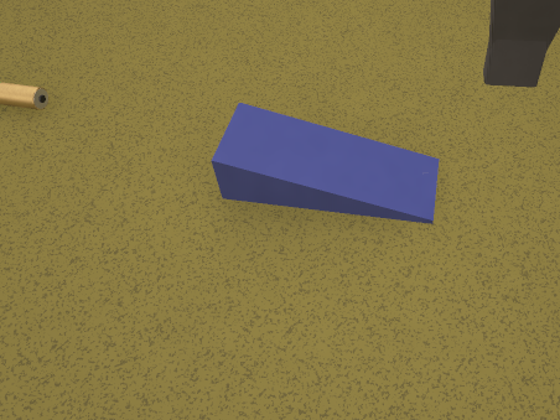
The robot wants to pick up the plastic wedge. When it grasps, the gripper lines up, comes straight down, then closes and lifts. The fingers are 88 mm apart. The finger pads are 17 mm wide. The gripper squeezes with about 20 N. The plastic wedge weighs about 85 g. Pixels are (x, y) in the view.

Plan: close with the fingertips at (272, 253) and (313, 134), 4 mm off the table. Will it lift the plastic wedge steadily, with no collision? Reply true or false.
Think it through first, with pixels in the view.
Way in: clear.
The fingers overlap it by 20 mm from their tips.
Width at the pads: 46 mm
Once gripped, the pads press on it head-on.
Weight: about 85 g
Center of mass: (305, 164), 4 mm horizontally from the middle of where it's gripped
The pads can hold that.
Answer: true
